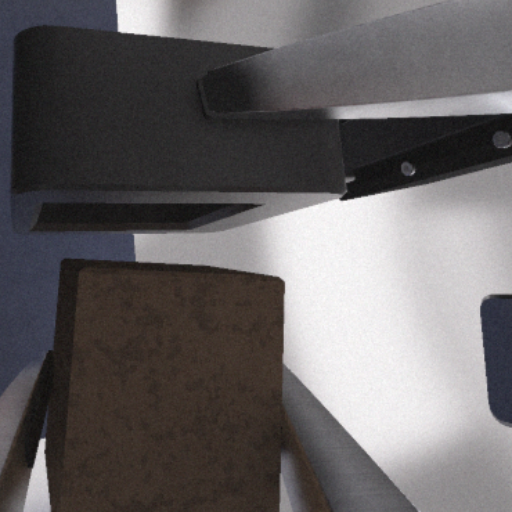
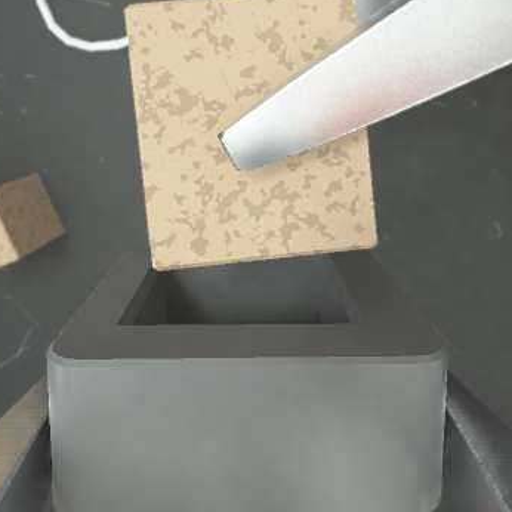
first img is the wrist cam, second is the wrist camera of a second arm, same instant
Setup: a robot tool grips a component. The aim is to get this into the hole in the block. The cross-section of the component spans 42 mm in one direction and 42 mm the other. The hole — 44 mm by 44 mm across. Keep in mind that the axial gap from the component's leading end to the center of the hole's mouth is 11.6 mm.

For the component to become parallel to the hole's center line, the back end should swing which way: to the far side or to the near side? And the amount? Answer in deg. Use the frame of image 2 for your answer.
Near side, 4°

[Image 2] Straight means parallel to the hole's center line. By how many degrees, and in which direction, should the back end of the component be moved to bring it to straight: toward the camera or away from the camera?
4°, toward the camera

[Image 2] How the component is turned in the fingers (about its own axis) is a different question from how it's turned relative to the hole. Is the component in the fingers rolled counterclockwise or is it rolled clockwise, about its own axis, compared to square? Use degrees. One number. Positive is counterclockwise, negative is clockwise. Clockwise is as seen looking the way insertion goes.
-14

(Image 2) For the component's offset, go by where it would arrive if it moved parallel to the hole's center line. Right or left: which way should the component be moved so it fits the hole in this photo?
left

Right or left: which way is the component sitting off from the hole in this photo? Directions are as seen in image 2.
right

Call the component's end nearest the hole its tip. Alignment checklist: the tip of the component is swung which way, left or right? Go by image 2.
right

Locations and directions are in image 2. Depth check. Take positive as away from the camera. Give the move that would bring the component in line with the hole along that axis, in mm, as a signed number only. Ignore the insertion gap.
+4.9

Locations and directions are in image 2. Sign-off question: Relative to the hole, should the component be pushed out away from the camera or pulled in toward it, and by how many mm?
Out away from the camera, 4.9 mm

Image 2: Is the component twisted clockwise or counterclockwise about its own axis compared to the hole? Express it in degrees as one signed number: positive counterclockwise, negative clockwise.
0
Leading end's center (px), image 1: (158, 266)
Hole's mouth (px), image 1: (131, 219)
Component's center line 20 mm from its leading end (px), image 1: (153, 354)
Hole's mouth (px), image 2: (243, 280)
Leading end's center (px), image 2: (262, 238)
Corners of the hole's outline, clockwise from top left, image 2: (165, 253), (321, 252), (353, 319), (129, 320)
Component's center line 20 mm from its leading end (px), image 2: (253, 151)
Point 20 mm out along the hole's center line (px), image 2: (243, 198)
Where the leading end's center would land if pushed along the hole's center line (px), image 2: (262, 288)
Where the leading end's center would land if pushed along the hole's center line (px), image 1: (156, 217)

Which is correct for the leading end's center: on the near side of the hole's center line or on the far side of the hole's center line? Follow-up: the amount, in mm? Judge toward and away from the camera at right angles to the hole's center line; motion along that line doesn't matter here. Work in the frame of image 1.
Near side, 3.1 mm

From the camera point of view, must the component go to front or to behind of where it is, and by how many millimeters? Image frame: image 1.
To behind, 3.1 mm

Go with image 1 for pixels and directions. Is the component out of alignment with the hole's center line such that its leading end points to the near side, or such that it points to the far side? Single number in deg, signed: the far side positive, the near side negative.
-5

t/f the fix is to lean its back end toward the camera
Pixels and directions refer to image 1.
true
